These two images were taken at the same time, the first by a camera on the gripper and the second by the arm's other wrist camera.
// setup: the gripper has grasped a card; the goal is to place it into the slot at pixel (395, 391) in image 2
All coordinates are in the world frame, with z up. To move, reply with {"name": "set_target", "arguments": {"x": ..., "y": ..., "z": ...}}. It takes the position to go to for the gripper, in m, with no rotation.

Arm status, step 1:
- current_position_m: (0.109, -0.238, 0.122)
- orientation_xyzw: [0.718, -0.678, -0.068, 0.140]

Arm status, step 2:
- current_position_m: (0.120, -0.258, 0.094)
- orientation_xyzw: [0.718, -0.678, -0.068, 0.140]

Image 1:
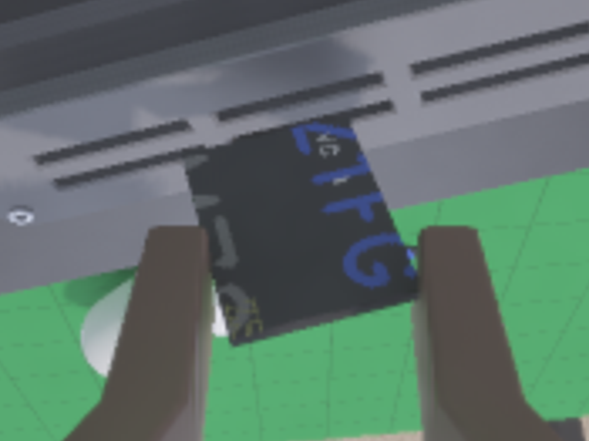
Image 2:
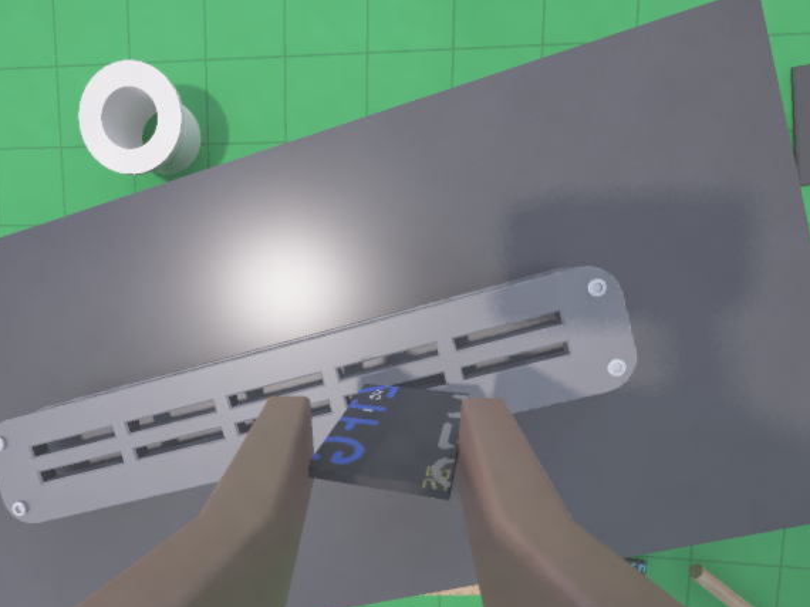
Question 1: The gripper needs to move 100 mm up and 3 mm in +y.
{"name": "set_target", "arguments": {"x": 0.120, "y": -0.255, "z": 0.194}}
